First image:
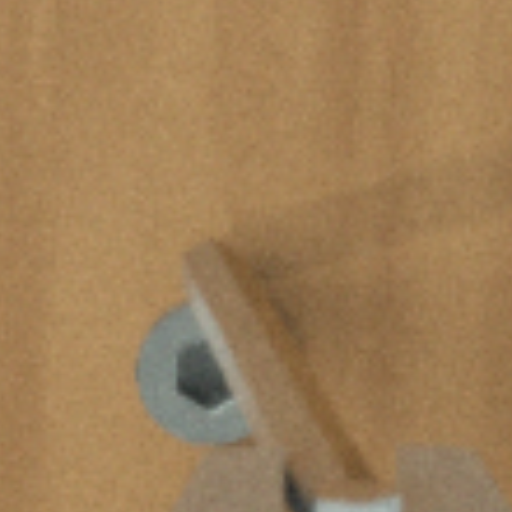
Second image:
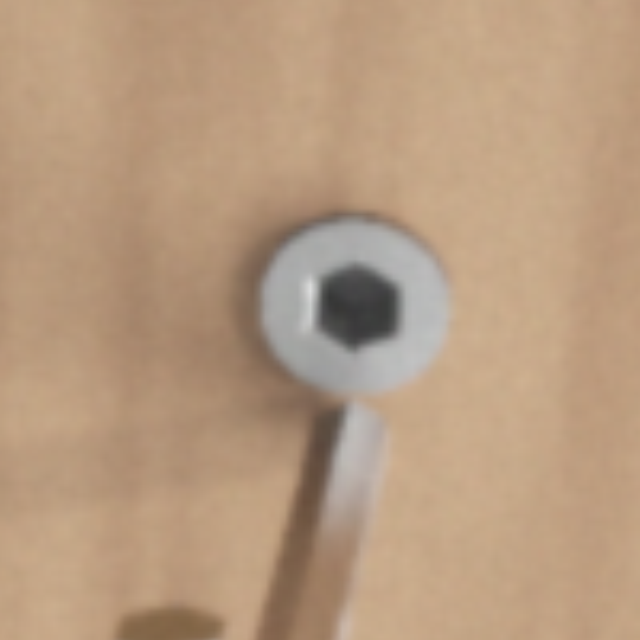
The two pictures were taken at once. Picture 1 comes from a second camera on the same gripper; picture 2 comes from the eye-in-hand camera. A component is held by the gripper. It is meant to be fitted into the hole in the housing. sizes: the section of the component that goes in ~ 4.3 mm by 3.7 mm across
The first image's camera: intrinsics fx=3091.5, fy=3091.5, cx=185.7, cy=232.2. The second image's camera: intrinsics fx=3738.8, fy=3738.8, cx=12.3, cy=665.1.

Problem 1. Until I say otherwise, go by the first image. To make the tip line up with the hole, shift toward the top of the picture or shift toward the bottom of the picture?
Down

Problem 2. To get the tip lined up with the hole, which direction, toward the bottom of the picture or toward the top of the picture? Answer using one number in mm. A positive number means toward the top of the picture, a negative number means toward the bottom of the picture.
-7
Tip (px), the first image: (210, 268)
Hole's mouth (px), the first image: (211, 374)
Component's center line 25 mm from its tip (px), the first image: (261, 362)
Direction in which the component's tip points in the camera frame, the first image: [-0.10, -0.20, 0.98]
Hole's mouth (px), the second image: (354, 309)
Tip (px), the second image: (351, 435)
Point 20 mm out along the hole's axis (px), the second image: (307, 488)
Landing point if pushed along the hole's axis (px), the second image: (352, 434)
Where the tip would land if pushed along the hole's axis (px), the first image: (210, 268)
